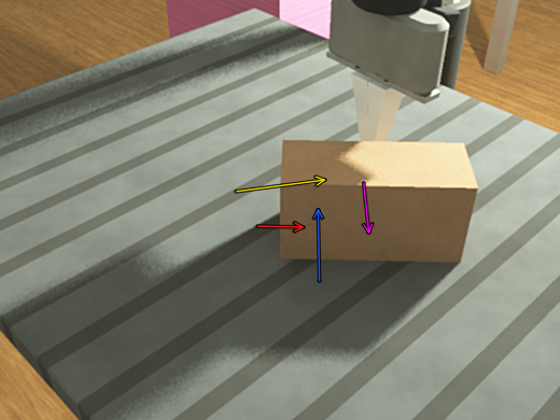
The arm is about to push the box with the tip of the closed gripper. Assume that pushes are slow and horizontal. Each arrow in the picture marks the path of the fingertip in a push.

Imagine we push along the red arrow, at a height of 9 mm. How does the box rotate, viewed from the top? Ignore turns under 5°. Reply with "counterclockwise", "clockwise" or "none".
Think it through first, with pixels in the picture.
The push goes from (257, 226) to (302, 227).
In the picture, it goes mostly right.
The center of mass is at (371, 200). Projected to the push's height, it's at (368, 228).
The push's line passes through the center of mass.
Pushing right, through the center of mass, slides it with almost no turn.
Answer: none
